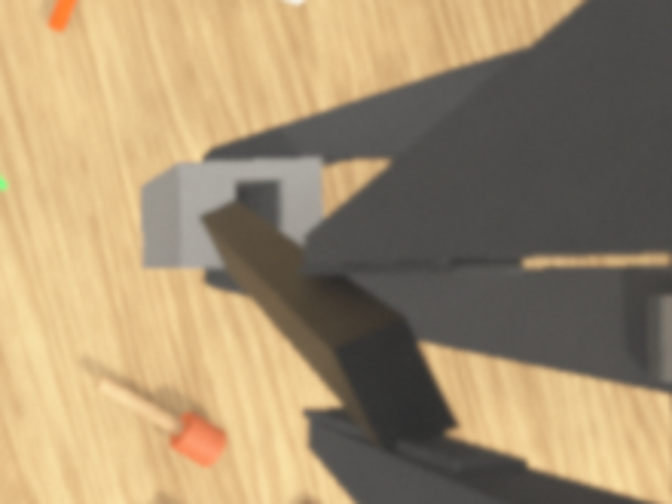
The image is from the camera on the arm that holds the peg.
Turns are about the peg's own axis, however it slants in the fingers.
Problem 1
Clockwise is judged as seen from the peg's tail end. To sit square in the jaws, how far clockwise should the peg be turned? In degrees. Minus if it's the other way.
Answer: 27

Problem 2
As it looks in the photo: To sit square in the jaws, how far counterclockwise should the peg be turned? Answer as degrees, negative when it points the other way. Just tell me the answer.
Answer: -27

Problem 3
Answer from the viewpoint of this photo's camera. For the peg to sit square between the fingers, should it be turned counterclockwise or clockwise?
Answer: Clockwise
